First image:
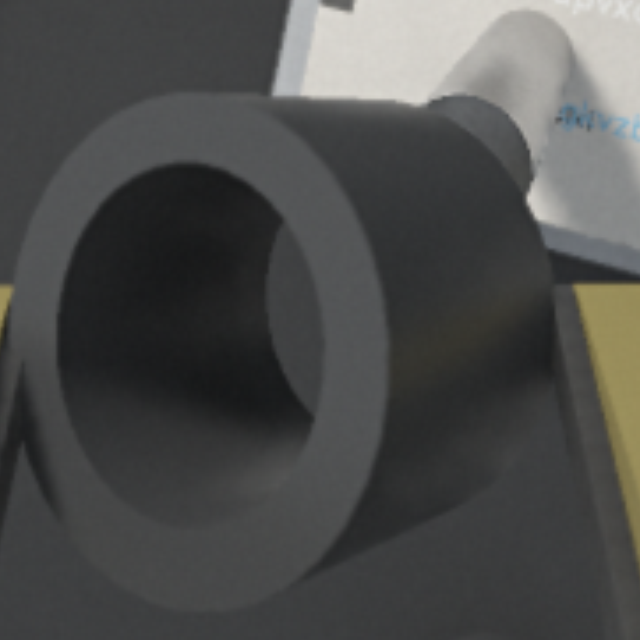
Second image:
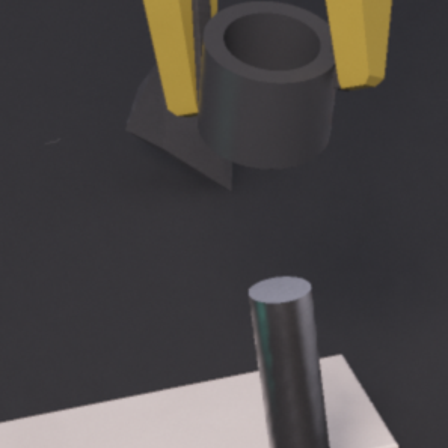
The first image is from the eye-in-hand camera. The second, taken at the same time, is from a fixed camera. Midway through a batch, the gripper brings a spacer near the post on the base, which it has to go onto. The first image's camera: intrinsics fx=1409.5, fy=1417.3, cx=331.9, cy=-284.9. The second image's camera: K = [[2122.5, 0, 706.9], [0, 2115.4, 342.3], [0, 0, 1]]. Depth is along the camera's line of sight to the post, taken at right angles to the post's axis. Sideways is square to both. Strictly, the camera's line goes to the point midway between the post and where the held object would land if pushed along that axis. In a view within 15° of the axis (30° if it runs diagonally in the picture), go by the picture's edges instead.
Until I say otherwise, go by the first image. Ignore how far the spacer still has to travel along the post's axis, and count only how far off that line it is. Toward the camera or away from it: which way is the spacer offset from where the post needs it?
Away

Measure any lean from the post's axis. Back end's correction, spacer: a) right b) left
a

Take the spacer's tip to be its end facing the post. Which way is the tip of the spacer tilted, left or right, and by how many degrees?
Right, 22 degrees

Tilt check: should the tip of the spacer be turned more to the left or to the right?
left
